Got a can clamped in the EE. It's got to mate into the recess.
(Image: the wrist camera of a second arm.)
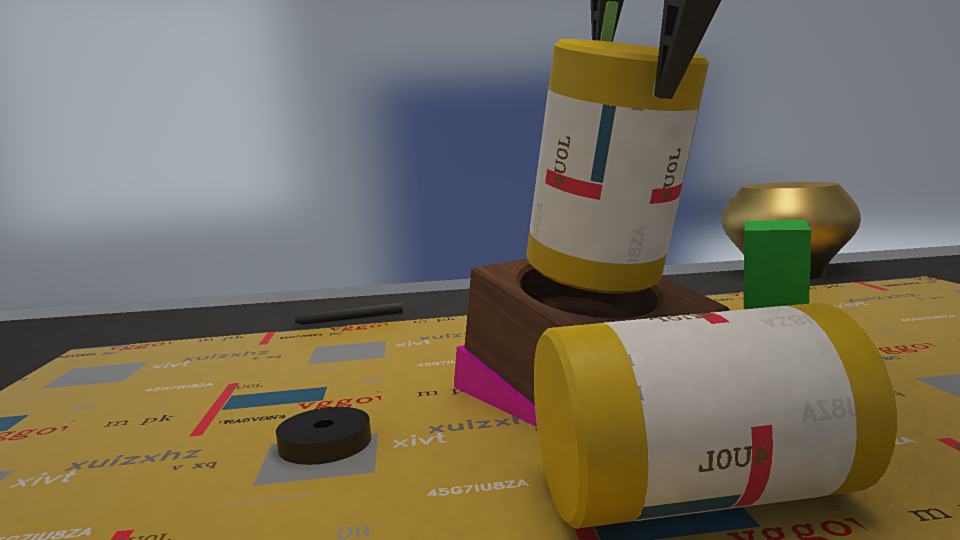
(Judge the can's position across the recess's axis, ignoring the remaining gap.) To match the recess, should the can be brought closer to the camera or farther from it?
Closer
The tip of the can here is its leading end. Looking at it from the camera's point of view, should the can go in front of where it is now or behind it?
front
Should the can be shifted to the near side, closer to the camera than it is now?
Yes
